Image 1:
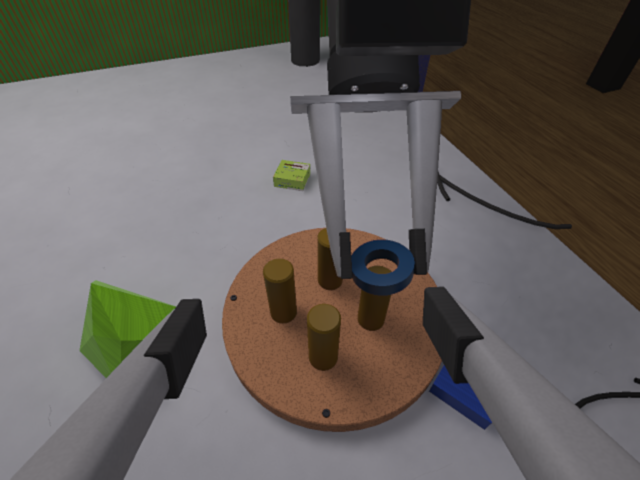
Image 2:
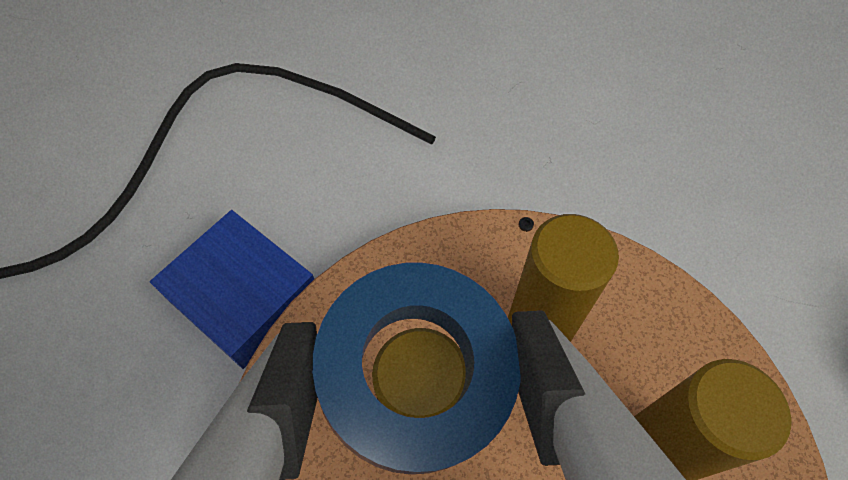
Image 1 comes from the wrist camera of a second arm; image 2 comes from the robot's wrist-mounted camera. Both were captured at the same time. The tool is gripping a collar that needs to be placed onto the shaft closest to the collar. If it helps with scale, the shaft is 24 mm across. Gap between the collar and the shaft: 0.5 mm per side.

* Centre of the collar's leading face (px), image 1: [381, 271]
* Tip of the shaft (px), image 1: [379, 276]
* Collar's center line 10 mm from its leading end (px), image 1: [381, 262]
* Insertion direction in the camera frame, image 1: [0.00, 0.67, 0.74]
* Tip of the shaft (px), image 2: [420, 371]
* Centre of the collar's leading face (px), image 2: [413, 369]
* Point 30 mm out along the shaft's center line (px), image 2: [418, 329]
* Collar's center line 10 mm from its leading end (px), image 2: [418, 360]
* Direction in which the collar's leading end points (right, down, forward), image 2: [-0.11, 0.42, 0.90]
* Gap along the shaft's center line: 5.4 mm
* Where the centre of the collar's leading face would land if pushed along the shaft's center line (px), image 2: [414, 376]
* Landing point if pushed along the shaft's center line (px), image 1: [380, 275]

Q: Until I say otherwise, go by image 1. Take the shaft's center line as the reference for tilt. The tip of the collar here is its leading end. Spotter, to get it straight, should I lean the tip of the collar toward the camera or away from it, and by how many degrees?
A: Away from the camera, 2°

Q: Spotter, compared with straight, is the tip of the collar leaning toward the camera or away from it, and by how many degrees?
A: Toward the camera, 2°

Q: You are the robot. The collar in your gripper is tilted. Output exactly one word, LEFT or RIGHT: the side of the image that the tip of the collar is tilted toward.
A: RIGHT

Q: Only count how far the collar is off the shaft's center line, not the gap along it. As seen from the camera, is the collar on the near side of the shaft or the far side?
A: far

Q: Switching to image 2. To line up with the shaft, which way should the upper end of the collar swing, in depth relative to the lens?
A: Away from the lens

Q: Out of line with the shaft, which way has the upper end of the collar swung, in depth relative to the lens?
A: Toward the lens
